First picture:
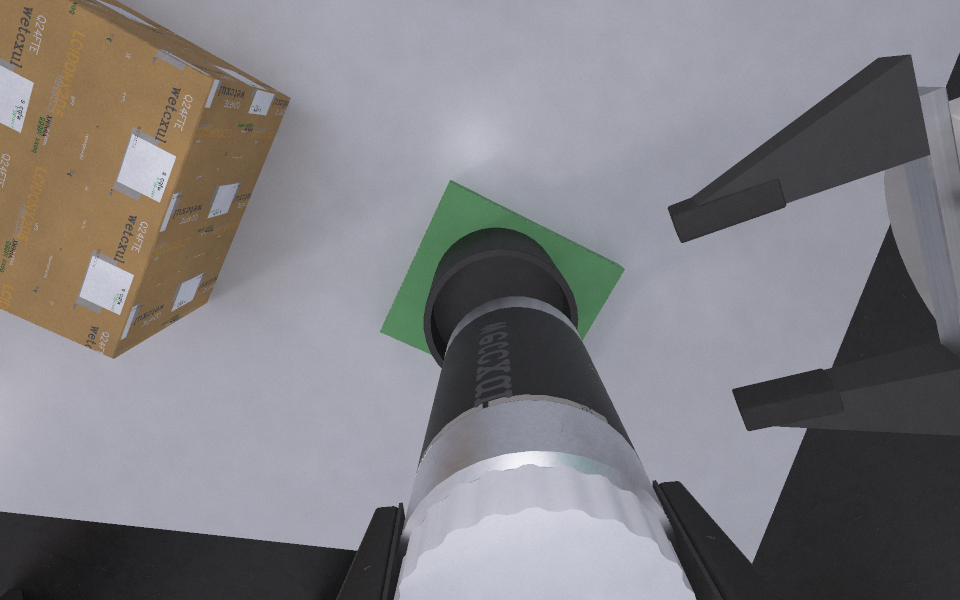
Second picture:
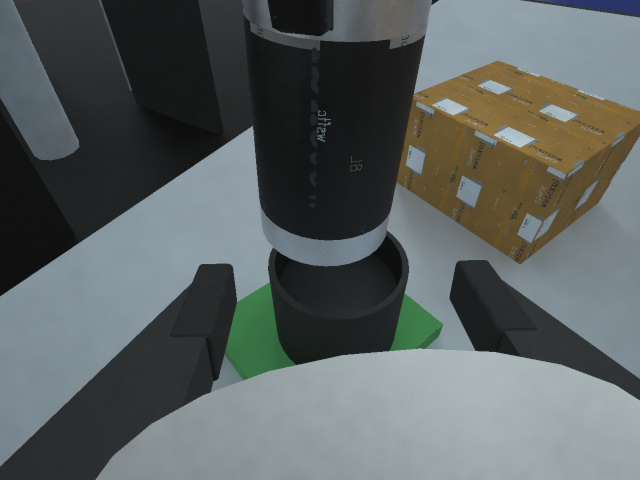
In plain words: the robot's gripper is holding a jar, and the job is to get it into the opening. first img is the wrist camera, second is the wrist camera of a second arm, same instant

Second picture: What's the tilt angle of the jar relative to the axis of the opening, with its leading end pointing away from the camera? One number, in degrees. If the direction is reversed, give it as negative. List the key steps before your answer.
If it were straight, the jar would be seen about 47° from end-on
It's seen about 49° from end-on
Its rear end leans 49 - 47 = 2° further from the camera, so its leading end points nearer to the camera
So: -2

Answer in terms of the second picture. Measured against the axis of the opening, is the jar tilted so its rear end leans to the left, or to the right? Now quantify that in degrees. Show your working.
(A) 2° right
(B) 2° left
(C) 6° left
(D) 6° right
Leading end at [324, 223]
50 mm back along its center line: [329, 126]
If it were straight, that would be at [324, 128]
The difference has a component of 4.9 px to the right
At about 2.57 px/mm, that's 4.9 / 2.57 = 1.9 mm
Its rear end leans asin(1.9 / 50) = 2° that way, so its leading end points to the left
So: A

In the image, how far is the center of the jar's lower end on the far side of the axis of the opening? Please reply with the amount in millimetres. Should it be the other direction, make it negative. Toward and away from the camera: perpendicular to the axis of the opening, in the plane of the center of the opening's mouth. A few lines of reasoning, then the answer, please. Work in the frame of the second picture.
The second picture: leading end at [324, 223], opening at [338, 260]
The first picture: leading end at [514, 361], opening at [500, 324]
Let g be the gap along the axis, d the offset away from the second picture's camera, and s the offset to the right in the second picture
s ≈ -7.3 mm
In the second picture it looks 17.2 mm out along the axis: 0.67 g + 0.74 d + 0.02 s = 17.2
In the first picture it looks 3.4 mm across the axis (right is positive): -0.98 d - 0.22 s = 3.4
Solving: g = 27.9 mm, d = -1.8 mm
So: -1.8

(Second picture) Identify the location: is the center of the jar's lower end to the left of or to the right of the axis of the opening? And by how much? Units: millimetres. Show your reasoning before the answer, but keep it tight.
Leading end at [324, 223], opening at [338, 260]
Gap along the axis ≈ 27.8 mm
Pushed straight in, it lands at [324, 262]
Its miss has a component of 13.9 px to the left
Scale that way ≈ 1.91 px/mm
Offset = 13.9 / 1.91 = 7.3 mm
So: 7.3 mm left
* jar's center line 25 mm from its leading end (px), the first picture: [517, 387]
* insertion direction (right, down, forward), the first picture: [-0.01, -0.30, 0.95]
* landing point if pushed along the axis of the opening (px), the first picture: [509, 336]
